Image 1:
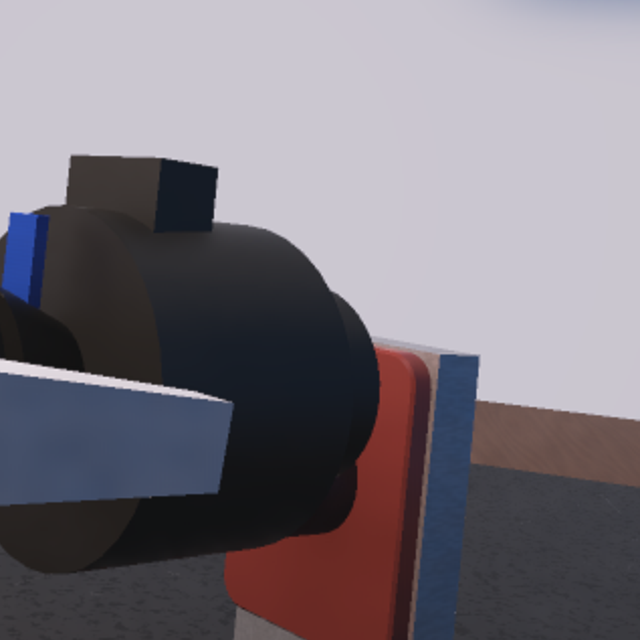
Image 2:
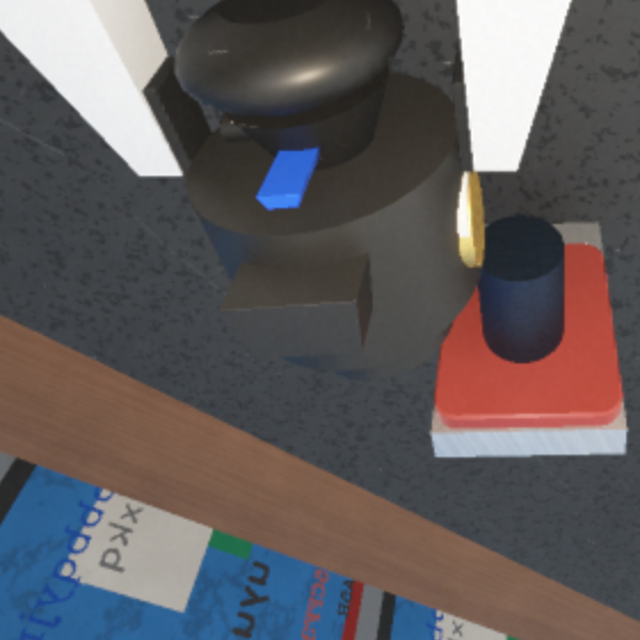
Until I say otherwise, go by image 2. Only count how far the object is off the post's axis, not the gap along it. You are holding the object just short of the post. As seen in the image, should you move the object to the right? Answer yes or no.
Yes

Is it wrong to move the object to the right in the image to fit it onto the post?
No

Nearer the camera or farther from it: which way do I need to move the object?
Farther from it.

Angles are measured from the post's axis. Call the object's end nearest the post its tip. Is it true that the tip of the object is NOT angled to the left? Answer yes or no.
yes
